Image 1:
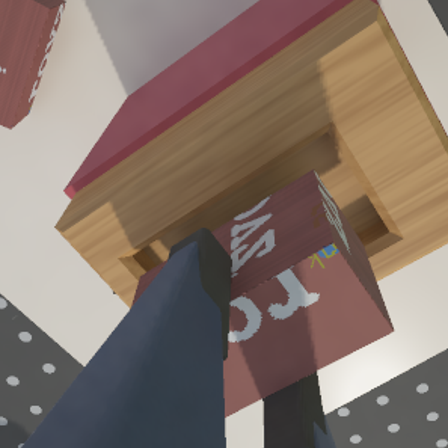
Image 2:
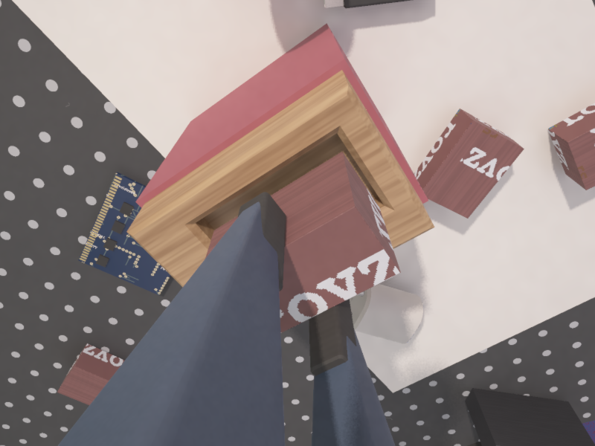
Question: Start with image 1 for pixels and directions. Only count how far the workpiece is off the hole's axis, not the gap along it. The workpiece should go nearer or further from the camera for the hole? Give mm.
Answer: Nearer, 1.3 mm.
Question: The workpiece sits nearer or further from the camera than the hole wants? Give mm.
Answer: Further, 1.3 mm.
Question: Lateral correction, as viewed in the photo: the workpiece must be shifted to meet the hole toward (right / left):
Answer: Right
